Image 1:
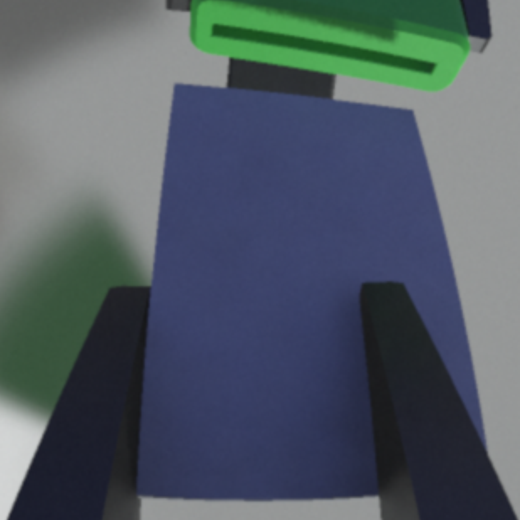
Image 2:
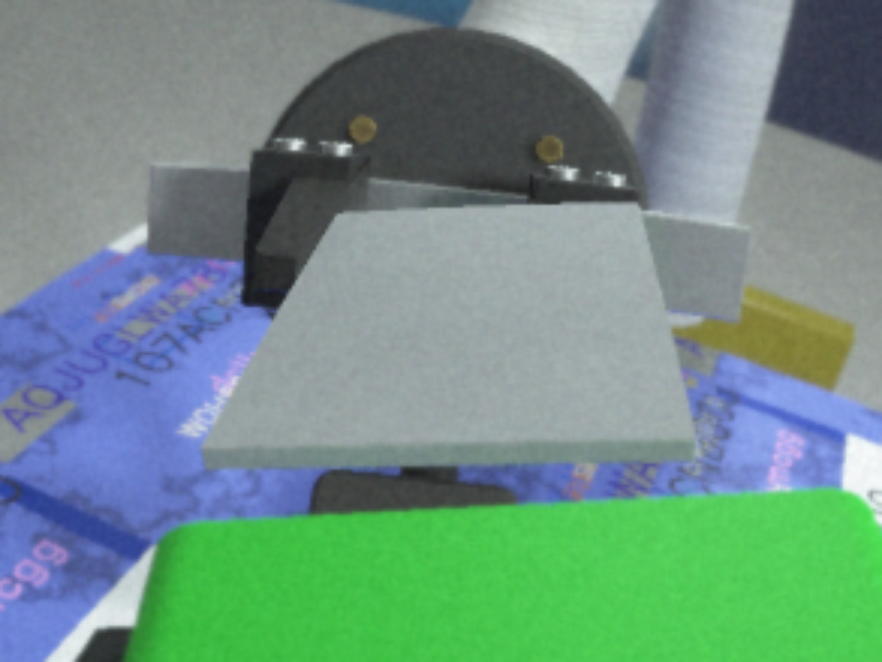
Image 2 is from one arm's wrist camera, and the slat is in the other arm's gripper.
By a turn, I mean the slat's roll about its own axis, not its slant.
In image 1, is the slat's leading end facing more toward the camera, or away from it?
away
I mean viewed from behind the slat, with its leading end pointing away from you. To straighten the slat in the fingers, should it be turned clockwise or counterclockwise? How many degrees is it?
counterclockwise, 9.2°
